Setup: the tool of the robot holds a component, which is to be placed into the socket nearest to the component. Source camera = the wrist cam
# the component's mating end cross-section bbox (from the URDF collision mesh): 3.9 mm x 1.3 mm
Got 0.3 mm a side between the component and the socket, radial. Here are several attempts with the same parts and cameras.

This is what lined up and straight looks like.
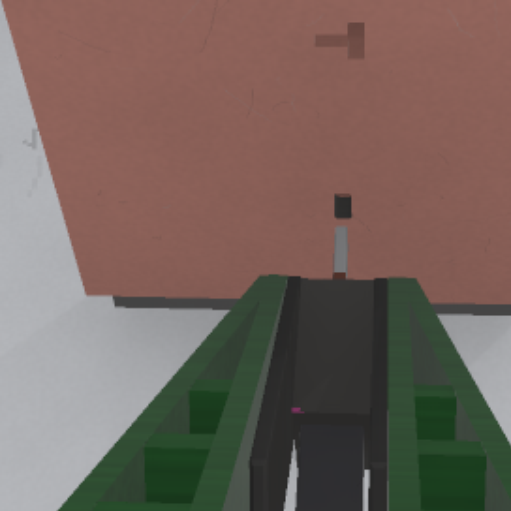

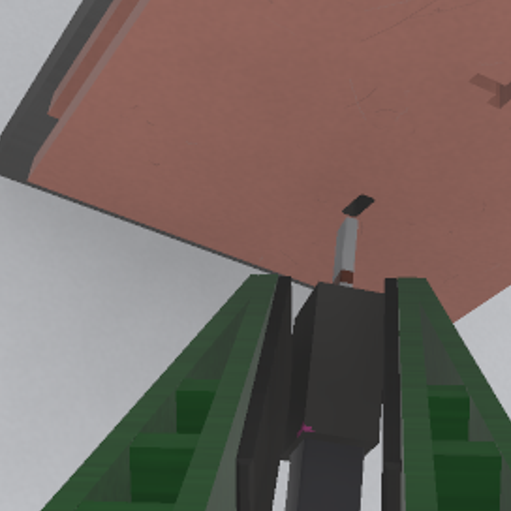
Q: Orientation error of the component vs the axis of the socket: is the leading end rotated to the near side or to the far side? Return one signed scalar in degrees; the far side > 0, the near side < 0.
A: -6
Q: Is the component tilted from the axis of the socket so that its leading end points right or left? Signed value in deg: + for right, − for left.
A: 0
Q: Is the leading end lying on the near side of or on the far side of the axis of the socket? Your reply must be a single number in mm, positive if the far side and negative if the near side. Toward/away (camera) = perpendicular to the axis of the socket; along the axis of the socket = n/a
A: -0.5
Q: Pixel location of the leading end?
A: (347, 225)
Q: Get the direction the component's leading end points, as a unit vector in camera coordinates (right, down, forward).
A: [0.09, -0.84, 0.54]

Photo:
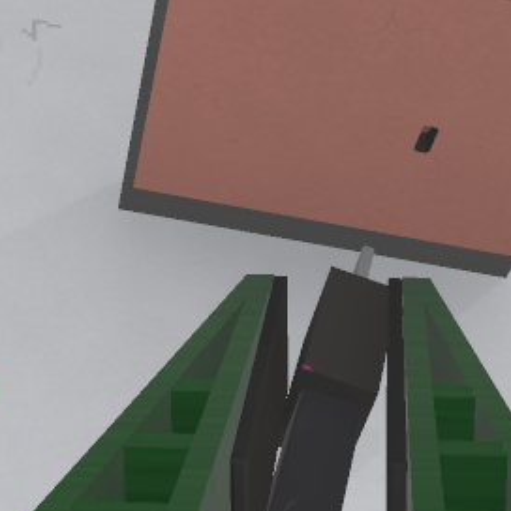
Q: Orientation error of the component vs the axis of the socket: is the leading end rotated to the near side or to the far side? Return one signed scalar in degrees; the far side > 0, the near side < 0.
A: 15
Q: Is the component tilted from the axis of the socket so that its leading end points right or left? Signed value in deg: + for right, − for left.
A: 7
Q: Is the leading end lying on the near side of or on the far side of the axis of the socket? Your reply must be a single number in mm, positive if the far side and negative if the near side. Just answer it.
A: 3.9
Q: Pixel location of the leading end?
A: (364, 259)
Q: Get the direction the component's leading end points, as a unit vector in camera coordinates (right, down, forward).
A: [0.18, -0.50, 0.85]

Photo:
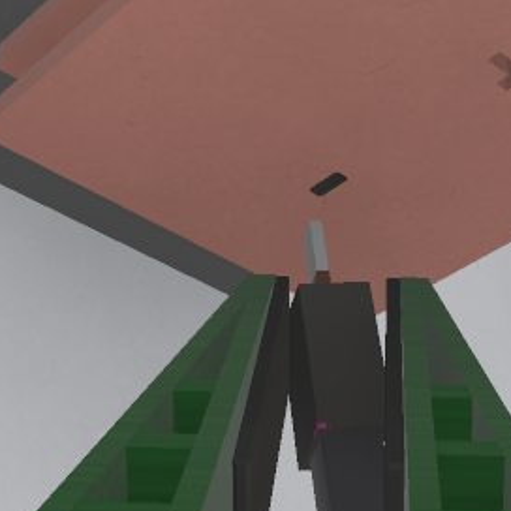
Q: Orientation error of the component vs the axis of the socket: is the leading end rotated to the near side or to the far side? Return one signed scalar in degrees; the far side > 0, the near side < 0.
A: -5
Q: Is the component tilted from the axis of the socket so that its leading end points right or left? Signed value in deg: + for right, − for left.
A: -7
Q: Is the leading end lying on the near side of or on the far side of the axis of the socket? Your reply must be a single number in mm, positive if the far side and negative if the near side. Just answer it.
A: 3.2
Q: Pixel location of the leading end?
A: (311, 229)
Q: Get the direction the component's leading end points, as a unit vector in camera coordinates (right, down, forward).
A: [-0.14, -0.80, 0.59]

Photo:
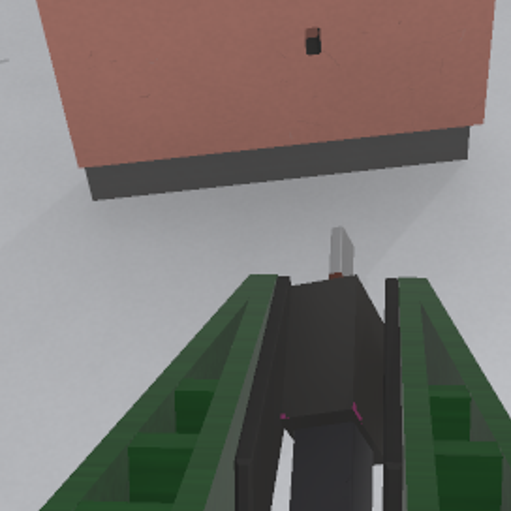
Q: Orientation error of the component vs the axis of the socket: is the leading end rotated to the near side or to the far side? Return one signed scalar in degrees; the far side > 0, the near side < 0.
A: 0
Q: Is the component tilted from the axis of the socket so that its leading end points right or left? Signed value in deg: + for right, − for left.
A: 10
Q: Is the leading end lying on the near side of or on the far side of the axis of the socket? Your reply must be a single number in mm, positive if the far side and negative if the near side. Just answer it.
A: 2.8
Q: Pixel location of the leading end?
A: (342, 237)
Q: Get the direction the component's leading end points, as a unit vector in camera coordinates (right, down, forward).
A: [0.04, -0.72, 0.70]

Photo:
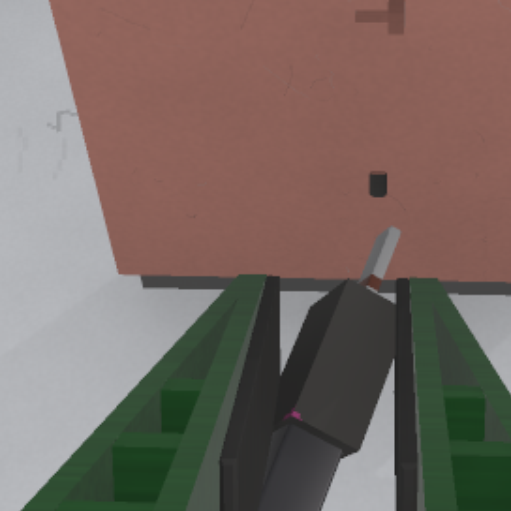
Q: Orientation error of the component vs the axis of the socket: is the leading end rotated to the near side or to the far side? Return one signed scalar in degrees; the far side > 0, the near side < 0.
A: -9
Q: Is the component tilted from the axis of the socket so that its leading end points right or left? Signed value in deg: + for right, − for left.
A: 19
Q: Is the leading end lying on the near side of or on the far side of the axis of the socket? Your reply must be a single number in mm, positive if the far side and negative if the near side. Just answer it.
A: -0.4
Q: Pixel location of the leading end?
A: (389, 233)
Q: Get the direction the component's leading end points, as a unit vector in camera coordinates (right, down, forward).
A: [0.36, -0.77, 0.53]

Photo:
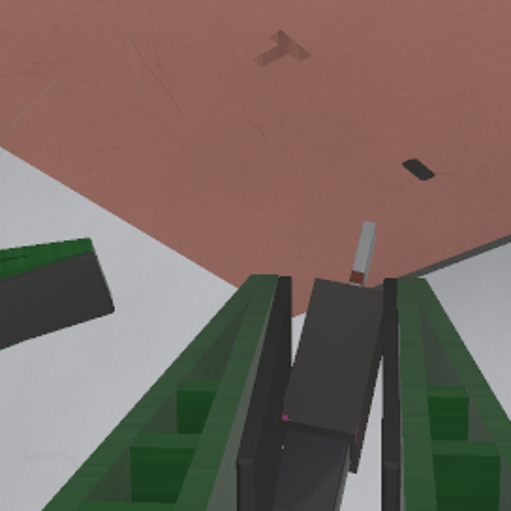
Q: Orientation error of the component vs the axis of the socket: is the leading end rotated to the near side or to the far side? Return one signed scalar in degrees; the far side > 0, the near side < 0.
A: -1
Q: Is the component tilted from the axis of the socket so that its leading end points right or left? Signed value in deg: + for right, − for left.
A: 15
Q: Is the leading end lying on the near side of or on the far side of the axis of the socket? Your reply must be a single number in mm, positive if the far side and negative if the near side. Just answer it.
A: 1.5
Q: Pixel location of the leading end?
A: (369, 230)
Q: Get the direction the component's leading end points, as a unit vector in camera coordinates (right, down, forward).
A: [0.22, -0.79, 0.57]

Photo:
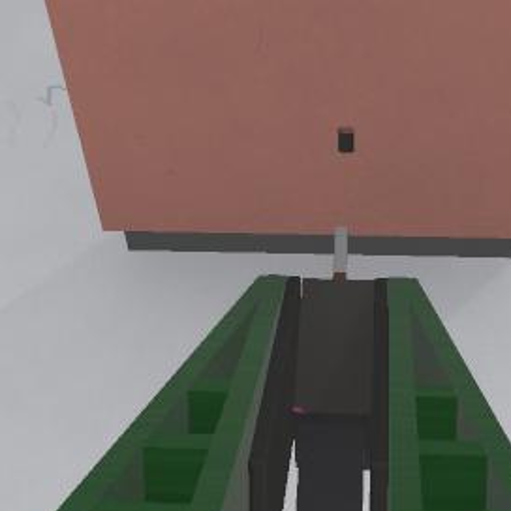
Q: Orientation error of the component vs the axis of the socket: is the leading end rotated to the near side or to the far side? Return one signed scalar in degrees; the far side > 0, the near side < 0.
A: 0
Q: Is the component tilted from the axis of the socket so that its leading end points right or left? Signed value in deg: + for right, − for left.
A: 0
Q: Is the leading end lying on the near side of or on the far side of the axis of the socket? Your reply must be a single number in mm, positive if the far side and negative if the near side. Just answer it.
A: -1.2
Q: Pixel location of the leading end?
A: (341, 237)
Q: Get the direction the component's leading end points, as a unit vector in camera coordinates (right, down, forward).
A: [0.04, -0.72, 0.70]
